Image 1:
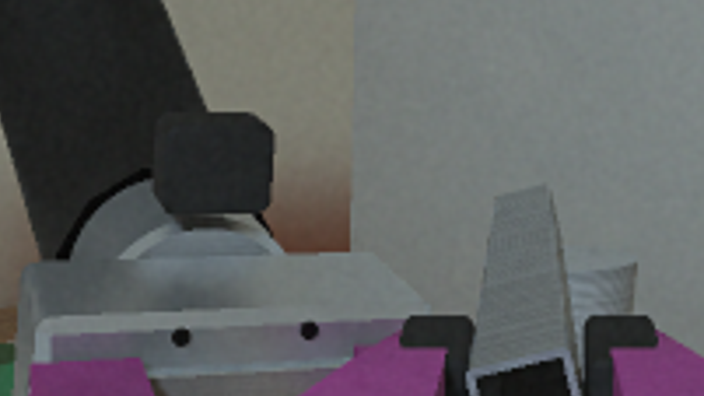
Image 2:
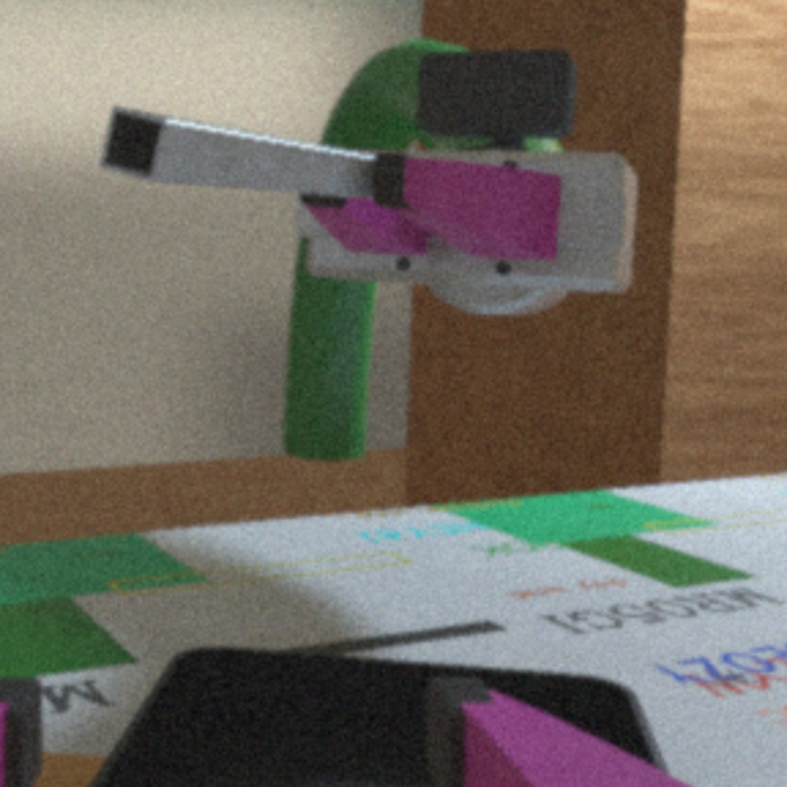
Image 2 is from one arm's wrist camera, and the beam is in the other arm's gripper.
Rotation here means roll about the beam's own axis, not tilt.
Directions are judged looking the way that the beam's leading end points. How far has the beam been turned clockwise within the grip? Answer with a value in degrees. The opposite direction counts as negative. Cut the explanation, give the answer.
-13
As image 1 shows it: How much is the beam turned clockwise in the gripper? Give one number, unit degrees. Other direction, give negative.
-13
